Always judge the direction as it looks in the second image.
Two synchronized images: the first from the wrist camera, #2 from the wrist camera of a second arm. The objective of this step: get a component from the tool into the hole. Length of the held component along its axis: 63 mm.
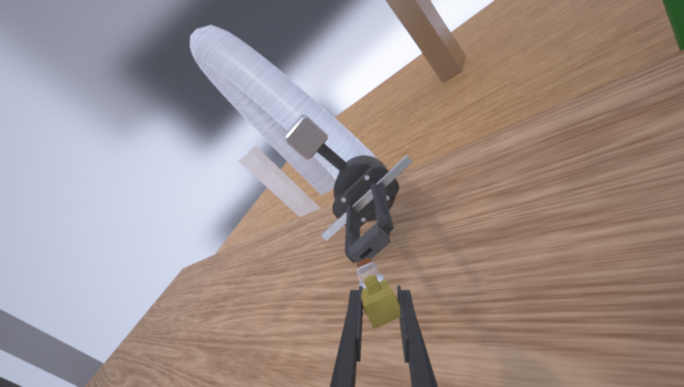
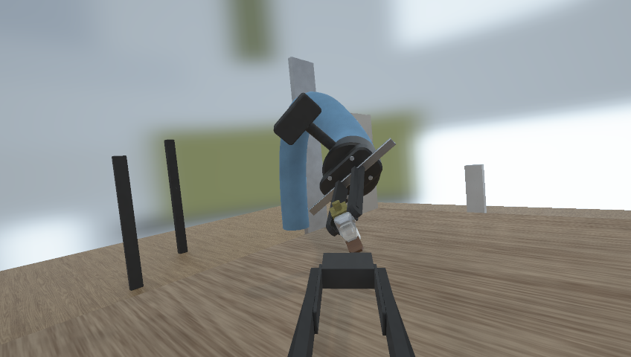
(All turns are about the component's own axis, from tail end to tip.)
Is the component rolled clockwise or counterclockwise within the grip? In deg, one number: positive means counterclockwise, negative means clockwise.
-21
